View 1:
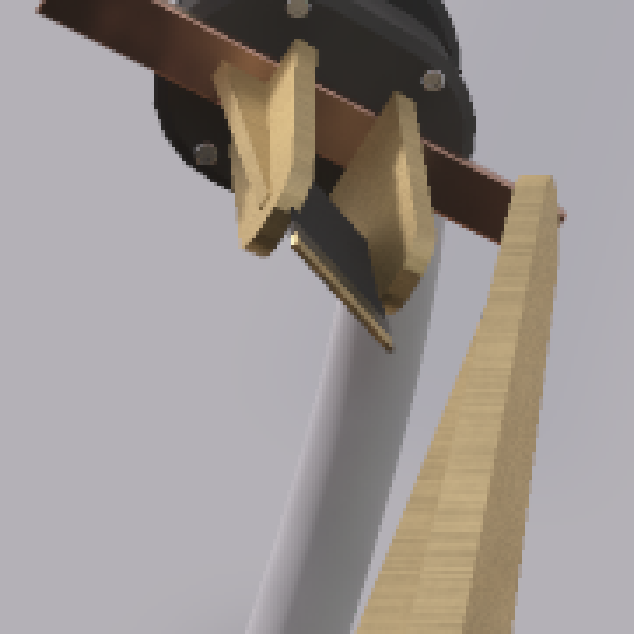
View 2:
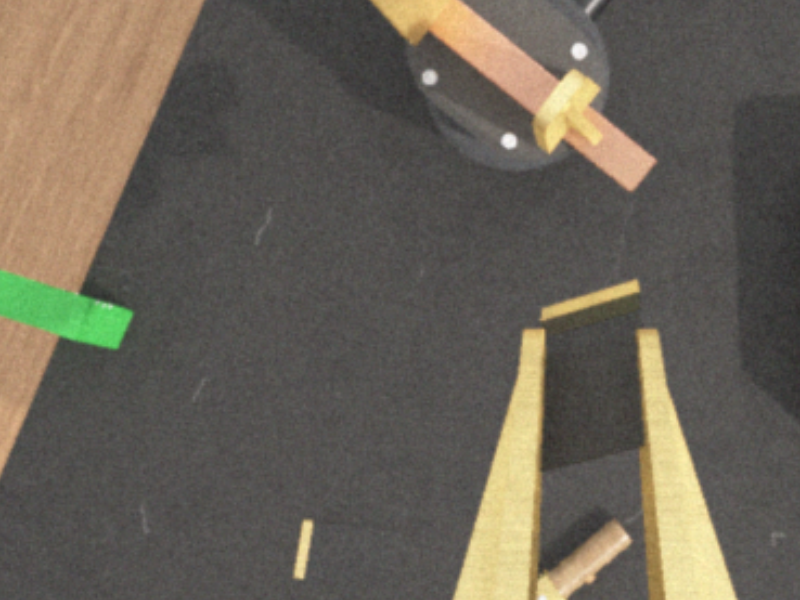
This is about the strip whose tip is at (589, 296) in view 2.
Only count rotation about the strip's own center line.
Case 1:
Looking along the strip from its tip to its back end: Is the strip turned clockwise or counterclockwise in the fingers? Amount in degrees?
22° clockwise
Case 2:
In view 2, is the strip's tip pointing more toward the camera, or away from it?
Away
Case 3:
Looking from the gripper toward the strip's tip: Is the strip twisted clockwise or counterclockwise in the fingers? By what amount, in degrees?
22° counterclockwise
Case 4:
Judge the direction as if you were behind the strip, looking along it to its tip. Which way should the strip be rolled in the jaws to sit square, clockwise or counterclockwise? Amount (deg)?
22° clockwise
